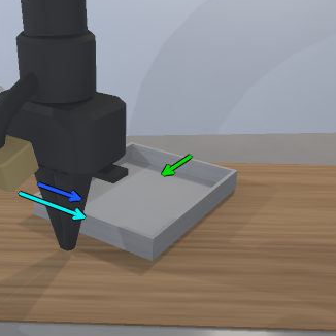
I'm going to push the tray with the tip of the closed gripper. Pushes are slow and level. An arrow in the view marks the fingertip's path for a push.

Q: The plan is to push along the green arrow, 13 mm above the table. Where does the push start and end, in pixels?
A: From [190, 156] to [163, 173]

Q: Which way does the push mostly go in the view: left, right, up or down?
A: left

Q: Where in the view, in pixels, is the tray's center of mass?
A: [139, 196]

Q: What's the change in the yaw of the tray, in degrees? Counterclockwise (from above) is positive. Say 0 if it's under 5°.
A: 0
